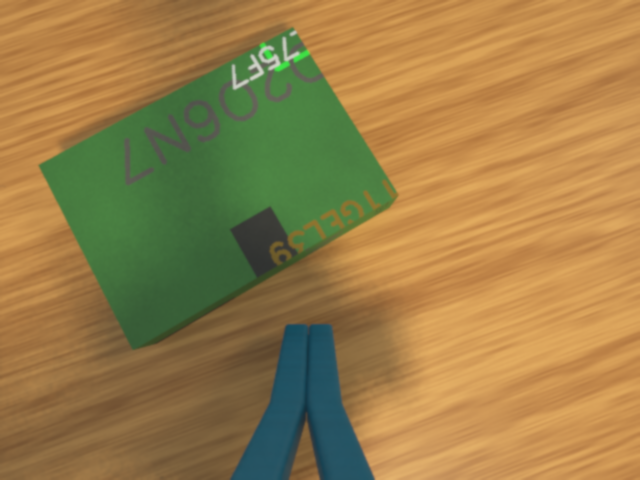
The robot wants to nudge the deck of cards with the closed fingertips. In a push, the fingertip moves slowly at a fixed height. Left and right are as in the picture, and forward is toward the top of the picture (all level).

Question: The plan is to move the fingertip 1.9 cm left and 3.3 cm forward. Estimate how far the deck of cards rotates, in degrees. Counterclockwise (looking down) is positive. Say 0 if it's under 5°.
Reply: 0

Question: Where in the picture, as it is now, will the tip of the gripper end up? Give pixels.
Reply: (251, 233)

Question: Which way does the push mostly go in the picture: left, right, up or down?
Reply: up

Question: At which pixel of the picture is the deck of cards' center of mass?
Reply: (224, 187)

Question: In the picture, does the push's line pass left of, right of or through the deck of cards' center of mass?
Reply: Through it

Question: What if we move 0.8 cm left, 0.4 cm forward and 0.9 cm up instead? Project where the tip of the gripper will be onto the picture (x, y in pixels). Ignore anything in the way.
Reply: (280, 324)
